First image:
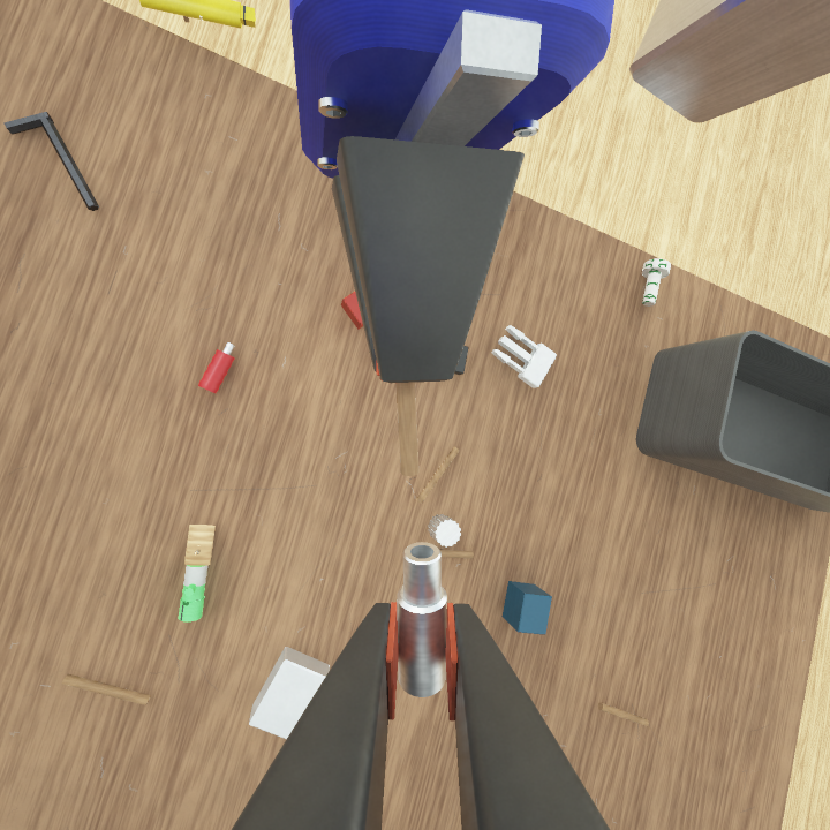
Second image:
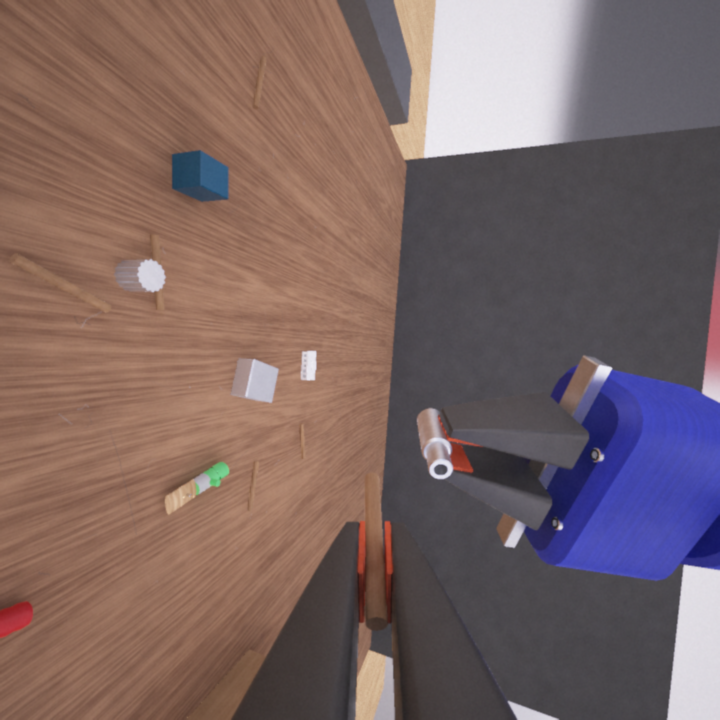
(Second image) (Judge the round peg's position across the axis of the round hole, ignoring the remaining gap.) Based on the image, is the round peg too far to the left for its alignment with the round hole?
Yes

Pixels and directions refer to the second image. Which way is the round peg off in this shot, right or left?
It's off to the left.

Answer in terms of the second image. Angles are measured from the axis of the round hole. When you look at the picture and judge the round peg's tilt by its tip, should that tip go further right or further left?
The tip should go further right.

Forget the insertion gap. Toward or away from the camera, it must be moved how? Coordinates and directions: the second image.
Away from the camera

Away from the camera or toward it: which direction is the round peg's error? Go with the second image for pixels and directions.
Toward the camera.

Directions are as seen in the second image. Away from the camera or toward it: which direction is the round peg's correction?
Away from the camera.

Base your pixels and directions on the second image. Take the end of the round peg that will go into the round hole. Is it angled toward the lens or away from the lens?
Toward the lens
